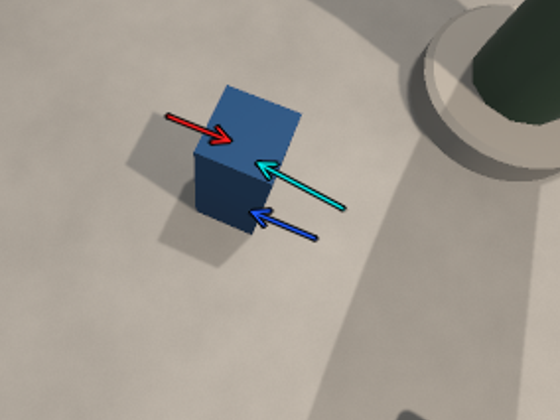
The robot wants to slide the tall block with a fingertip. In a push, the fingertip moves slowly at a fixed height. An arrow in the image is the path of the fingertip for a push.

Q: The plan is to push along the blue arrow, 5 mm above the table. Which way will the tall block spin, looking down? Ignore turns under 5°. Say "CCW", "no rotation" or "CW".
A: CW
